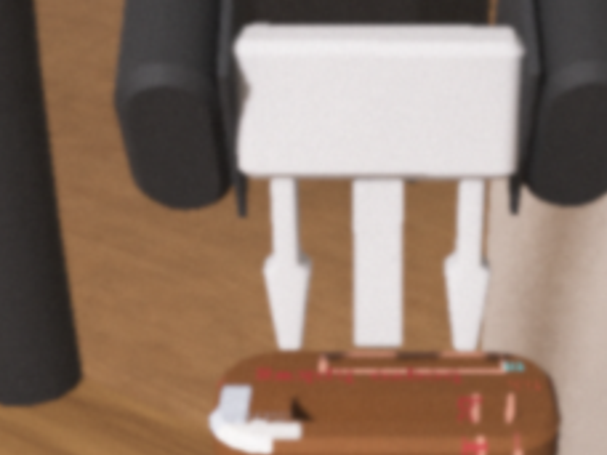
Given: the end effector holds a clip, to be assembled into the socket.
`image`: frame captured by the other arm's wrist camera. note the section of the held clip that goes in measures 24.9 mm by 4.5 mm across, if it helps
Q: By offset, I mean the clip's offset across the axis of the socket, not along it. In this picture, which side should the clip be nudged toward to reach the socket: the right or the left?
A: It should be nudged toward the right.
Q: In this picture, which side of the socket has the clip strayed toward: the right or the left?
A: It has strayed toward the left.
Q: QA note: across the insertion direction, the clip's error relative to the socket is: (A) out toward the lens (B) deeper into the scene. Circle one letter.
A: B
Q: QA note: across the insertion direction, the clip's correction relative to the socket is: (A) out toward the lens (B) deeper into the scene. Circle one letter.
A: A
